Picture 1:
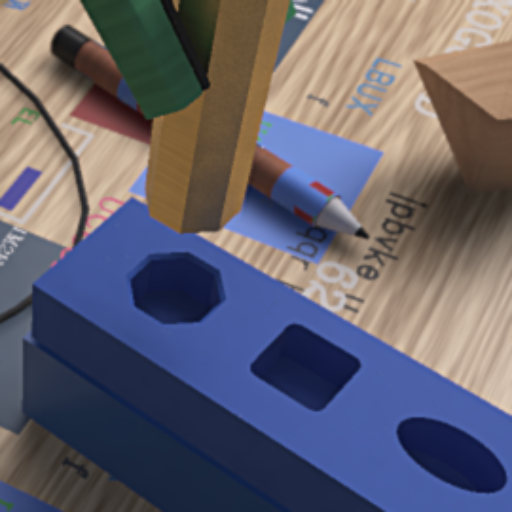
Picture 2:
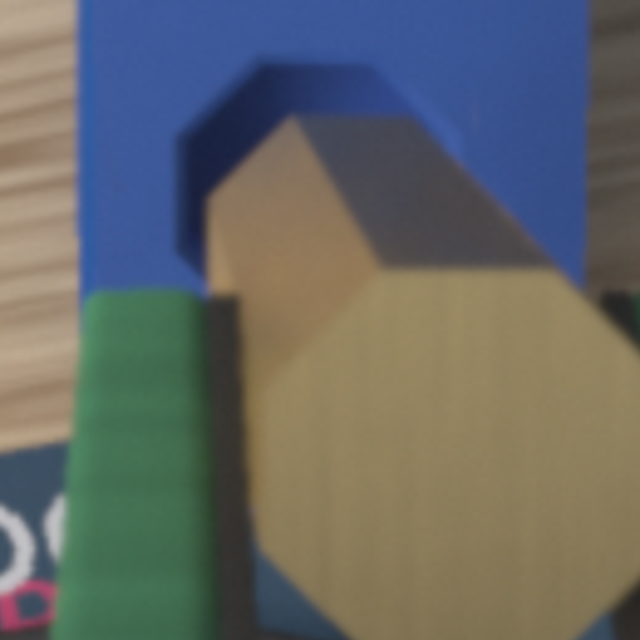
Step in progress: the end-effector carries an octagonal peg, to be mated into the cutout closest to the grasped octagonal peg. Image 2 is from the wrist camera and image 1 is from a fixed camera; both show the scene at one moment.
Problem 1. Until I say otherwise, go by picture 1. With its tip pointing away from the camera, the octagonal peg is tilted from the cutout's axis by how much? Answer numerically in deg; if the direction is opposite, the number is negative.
0
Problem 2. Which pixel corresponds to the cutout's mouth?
(175, 287)
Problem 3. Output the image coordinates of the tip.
(192, 199)
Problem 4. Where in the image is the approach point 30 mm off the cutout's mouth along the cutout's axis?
(194, 180)
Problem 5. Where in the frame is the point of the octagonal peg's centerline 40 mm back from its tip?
(225, 17)
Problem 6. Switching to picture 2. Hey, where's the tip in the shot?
(350, 256)
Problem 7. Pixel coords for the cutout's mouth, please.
(316, 194)
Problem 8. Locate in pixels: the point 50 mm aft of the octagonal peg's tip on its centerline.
(462, 464)
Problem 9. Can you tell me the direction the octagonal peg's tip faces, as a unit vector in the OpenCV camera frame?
[0.03, -0.14, 0.99]
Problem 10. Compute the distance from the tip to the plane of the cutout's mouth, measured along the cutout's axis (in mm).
25 mm
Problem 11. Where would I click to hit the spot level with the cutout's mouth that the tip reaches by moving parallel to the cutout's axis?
(316, 190)
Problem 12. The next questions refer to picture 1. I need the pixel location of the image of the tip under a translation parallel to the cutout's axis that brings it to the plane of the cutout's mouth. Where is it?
(176, 288)
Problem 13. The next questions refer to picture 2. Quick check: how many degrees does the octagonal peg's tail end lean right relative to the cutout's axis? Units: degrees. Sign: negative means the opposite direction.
0
